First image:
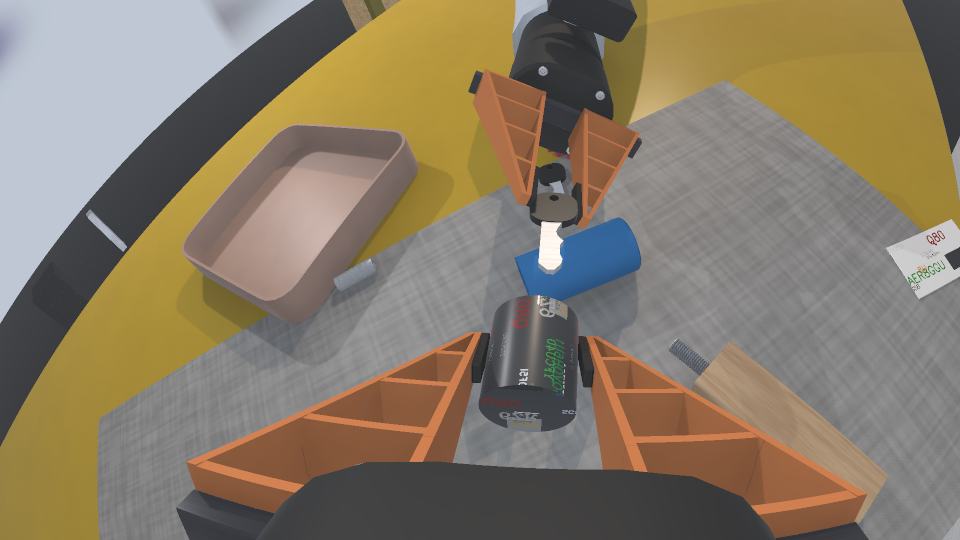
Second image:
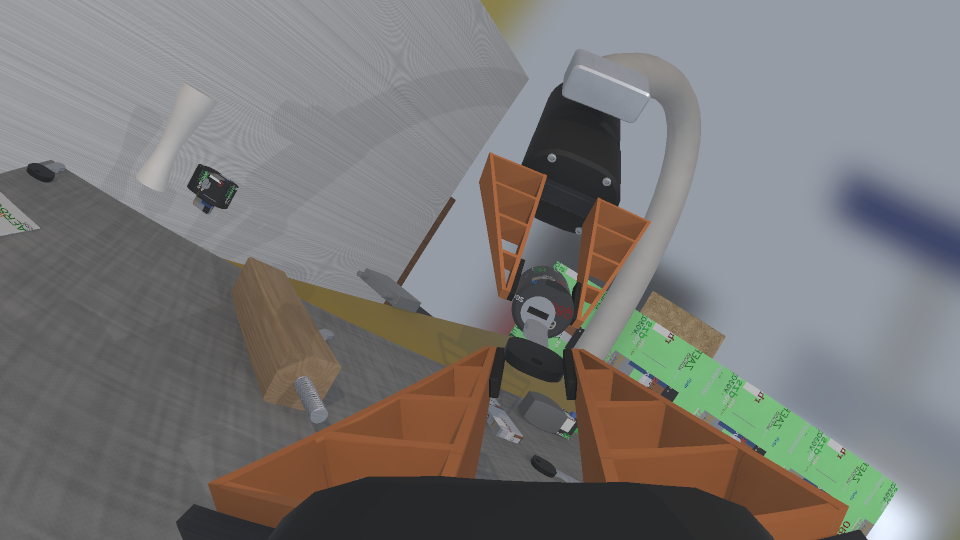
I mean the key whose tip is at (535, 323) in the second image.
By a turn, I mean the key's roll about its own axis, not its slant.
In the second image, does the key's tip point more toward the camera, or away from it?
Away
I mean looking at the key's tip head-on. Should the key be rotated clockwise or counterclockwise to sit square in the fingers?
Clockwise
